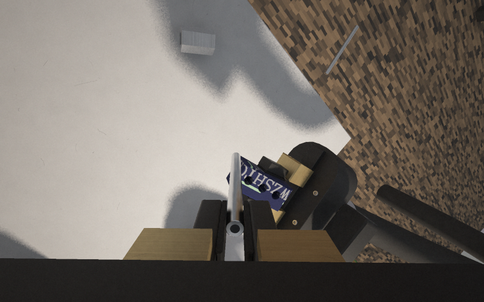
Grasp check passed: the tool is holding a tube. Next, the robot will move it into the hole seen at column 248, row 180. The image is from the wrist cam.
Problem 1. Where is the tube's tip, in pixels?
[235, 156]
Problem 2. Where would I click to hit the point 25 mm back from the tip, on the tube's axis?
[235, 167]
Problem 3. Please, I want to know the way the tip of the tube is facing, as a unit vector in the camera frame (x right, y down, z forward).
[0.00, -0.25, 0.97]
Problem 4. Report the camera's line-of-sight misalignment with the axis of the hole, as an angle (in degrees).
28
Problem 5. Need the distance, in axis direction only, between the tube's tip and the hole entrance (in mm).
0.8
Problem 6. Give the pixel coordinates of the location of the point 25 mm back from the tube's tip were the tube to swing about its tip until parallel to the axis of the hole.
[243, 168]
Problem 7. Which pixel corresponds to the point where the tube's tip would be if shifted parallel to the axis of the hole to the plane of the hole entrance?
[235, 156]
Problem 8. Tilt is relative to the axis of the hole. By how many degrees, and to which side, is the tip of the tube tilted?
11° to the right
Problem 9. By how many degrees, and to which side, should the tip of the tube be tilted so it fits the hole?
11° to the left
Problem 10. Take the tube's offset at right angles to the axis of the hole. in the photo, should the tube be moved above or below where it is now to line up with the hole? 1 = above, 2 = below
2
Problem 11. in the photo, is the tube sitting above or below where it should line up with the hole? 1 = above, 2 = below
1
